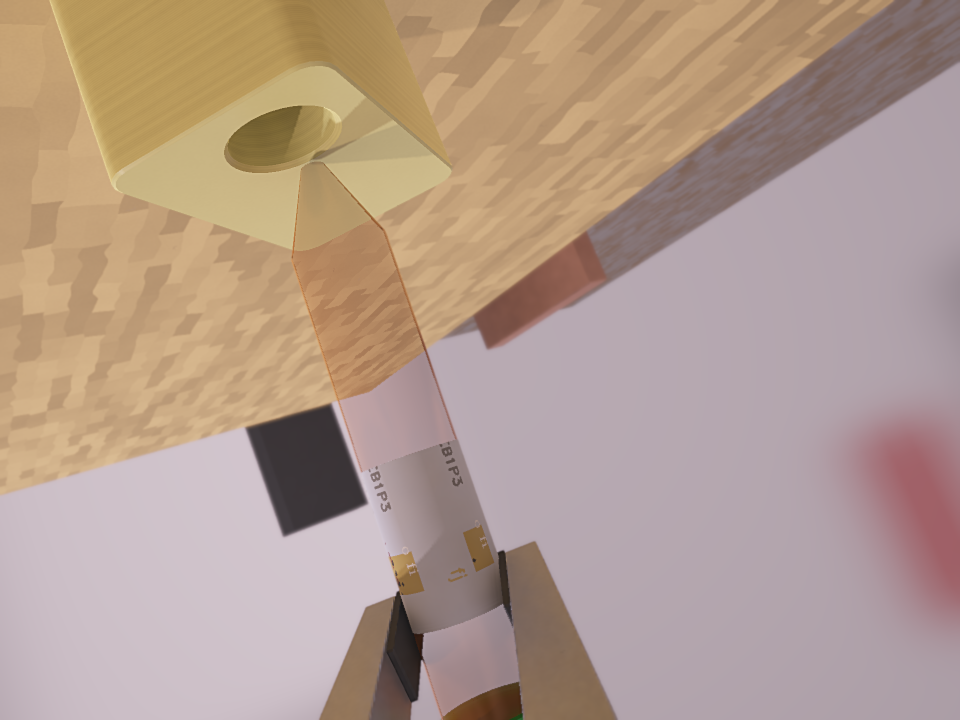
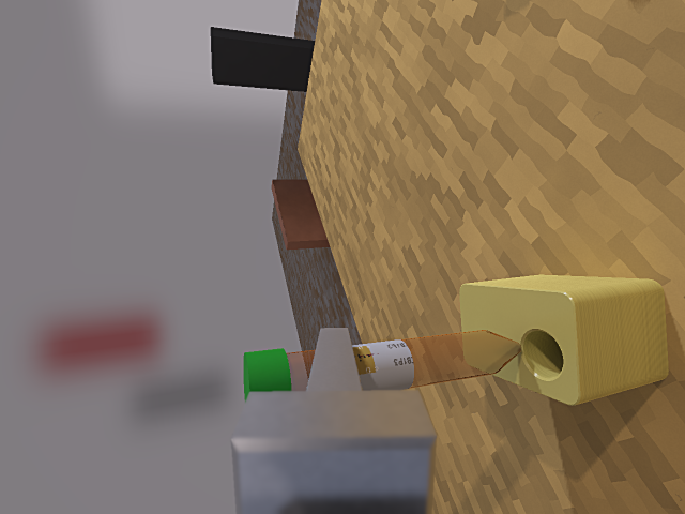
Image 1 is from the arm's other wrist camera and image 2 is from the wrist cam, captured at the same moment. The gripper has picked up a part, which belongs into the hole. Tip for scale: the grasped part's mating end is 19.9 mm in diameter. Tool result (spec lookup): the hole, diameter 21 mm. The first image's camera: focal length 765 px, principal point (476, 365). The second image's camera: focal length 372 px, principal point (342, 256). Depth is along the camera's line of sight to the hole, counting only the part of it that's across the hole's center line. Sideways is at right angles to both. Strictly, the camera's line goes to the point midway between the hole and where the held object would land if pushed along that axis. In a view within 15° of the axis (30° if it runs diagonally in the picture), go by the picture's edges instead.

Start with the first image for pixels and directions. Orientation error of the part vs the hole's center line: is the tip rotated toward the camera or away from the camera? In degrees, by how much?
Toward, 1 deg
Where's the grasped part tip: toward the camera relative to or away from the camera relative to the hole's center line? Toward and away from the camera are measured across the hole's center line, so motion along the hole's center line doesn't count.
Away
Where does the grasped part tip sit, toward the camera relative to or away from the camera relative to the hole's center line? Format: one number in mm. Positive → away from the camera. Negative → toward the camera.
11.0
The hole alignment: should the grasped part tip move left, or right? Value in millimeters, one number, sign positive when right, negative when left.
-3.3
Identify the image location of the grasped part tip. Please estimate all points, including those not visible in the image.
(312, 167)
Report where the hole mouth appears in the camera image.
(284, 141)
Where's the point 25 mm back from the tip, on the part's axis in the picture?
(350, 280)
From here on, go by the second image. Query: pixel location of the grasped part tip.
(517, 347)
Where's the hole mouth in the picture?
(540, 354)
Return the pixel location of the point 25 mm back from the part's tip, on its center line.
(474, 353)
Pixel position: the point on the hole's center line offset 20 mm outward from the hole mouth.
(505, 362)
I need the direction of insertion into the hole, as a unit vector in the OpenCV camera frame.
[0.94, -0.07, 0.35]
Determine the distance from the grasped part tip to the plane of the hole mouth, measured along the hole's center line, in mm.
1.6 mm
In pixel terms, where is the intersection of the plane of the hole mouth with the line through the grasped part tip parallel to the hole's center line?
(520, 346)
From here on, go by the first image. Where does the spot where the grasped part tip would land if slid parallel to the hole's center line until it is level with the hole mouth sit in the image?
(310, 160)
